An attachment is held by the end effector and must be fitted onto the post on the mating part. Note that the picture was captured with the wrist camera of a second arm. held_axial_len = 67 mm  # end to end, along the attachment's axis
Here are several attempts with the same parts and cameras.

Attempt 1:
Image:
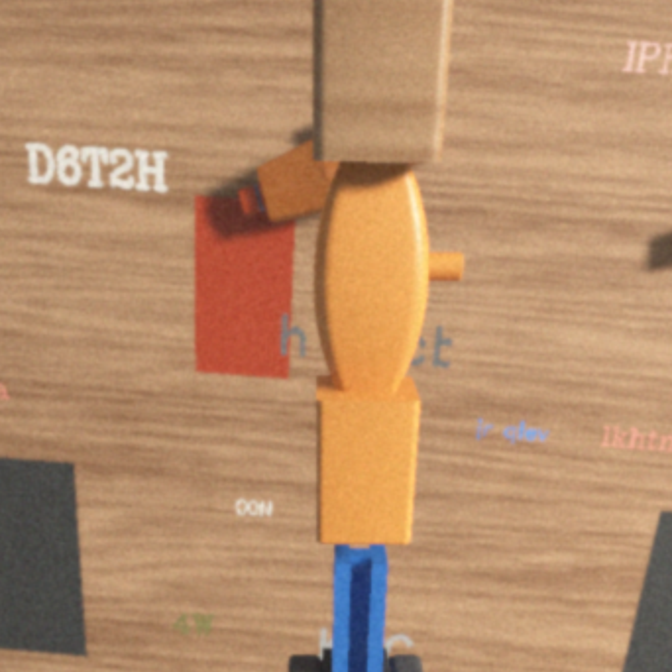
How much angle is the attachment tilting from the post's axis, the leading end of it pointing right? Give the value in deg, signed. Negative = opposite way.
0.0
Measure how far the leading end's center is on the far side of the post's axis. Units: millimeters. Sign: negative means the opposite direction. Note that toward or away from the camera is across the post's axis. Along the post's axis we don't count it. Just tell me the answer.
0
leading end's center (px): (361, 526)
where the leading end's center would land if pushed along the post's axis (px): (360, 552)

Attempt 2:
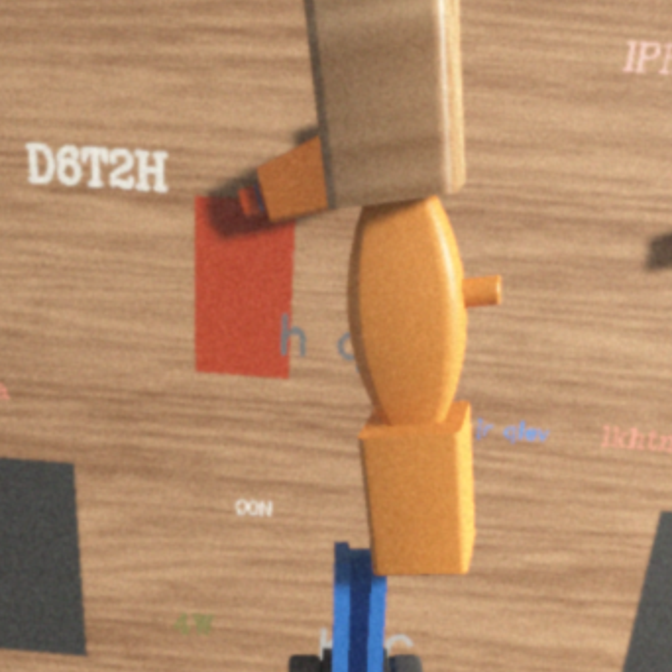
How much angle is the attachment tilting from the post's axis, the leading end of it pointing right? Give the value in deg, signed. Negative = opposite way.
8.3
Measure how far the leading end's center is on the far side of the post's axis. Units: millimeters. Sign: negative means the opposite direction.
-2
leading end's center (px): (425, 555)
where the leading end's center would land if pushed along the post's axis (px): (424, 563)

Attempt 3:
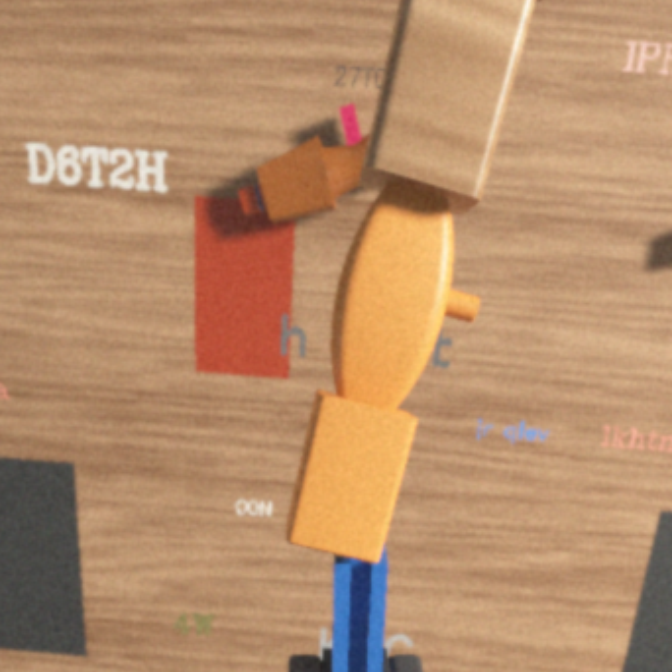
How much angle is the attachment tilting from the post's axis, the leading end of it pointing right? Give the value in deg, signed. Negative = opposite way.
-12.8
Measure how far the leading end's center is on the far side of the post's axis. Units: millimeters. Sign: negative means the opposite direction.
-3
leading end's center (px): (330, 543)
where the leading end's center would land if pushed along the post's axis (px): (330, 560)

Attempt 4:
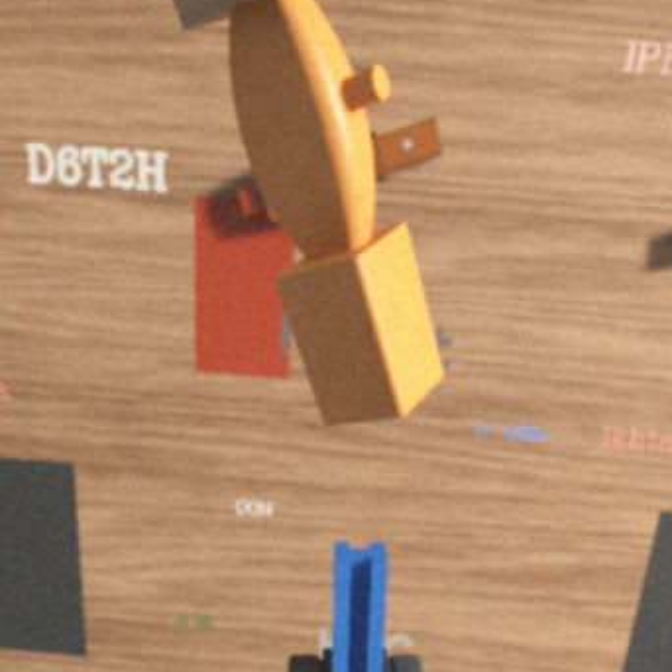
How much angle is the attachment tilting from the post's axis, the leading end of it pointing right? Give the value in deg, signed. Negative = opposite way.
19.4
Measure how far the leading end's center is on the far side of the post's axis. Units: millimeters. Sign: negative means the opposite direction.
3
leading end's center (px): (384, 401)
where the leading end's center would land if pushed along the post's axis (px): (377, 544)

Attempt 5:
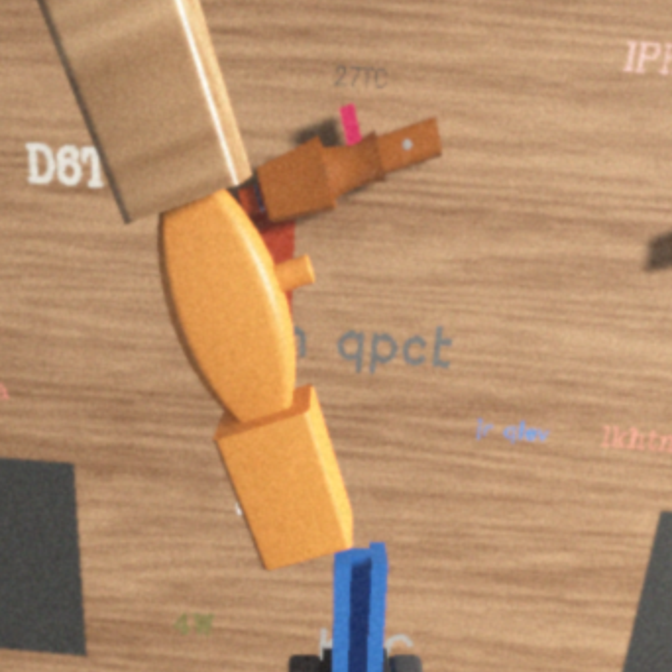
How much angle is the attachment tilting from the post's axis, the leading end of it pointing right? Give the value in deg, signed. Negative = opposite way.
17.6
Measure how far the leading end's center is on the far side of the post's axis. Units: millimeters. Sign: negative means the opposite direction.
-1
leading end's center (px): (308, 541)
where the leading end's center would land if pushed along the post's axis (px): (308, 554)

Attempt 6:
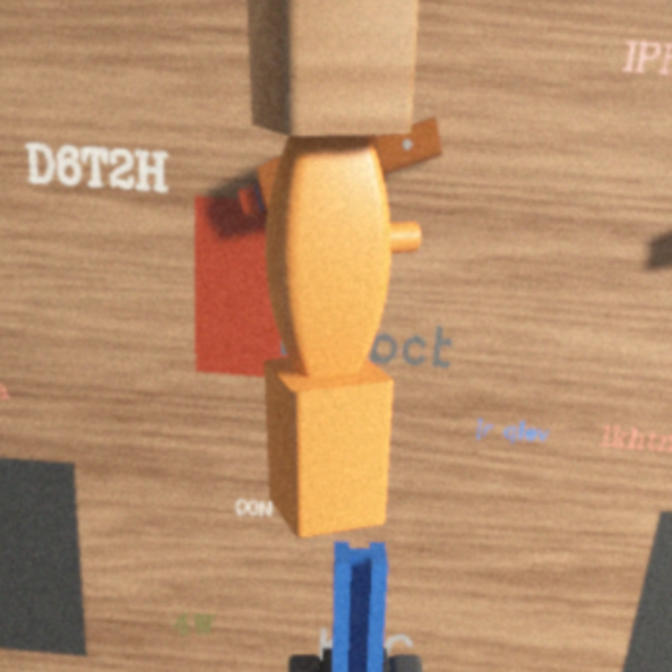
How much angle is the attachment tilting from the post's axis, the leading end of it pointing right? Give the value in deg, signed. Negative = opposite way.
-0.1
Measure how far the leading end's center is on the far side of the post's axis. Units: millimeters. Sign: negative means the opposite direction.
-2
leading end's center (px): (325, 511)
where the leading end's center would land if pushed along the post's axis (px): (325, 558)

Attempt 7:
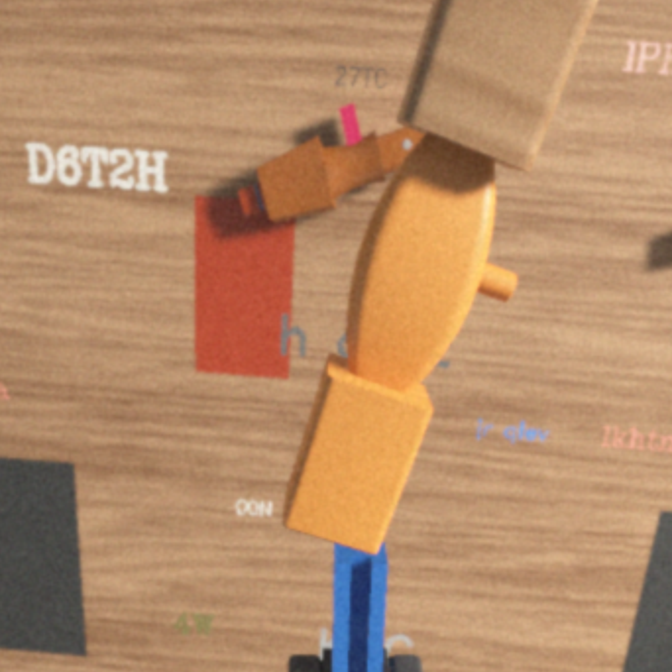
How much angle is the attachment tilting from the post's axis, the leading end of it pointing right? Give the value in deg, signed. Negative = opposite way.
-17.5
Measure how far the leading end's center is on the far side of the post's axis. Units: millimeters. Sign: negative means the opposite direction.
-6
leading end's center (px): (329, 523)
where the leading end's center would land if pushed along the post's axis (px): (328, 574)

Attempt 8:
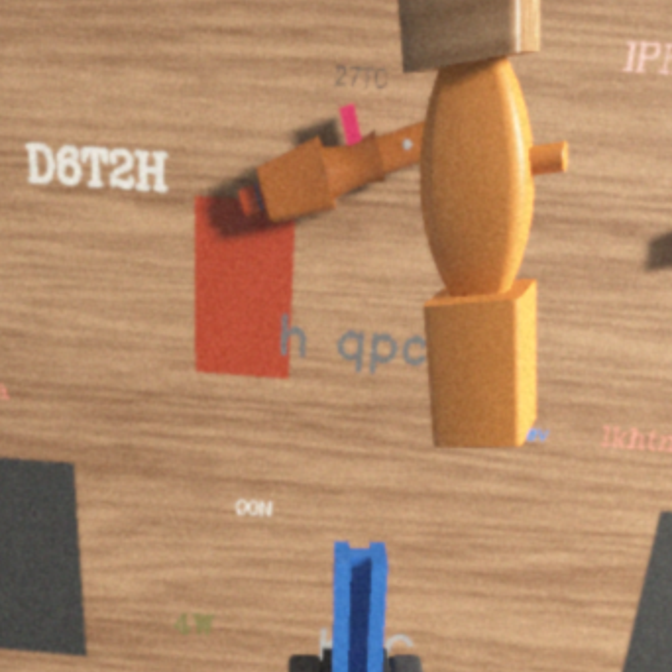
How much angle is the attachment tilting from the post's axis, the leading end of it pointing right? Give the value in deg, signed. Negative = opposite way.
8.6
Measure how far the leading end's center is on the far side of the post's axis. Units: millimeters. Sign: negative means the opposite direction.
12
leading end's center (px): (485, 433)
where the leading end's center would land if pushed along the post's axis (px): (474, 522)
